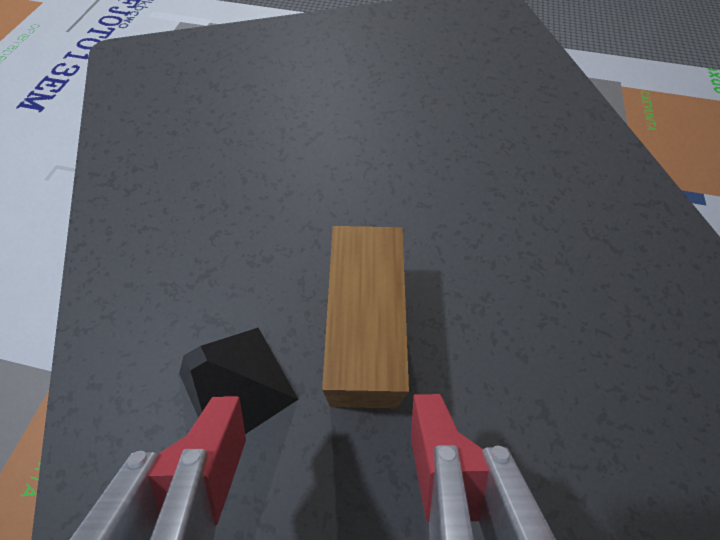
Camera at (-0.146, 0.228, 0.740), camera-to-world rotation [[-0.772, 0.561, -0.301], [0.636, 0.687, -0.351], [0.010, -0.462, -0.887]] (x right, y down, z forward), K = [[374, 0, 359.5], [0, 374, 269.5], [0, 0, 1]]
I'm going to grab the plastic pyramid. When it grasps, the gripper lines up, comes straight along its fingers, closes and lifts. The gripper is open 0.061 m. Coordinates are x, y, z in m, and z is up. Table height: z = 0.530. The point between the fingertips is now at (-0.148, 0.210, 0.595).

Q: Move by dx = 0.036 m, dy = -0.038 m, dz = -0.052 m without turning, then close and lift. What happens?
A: It slips out as the fingers close.
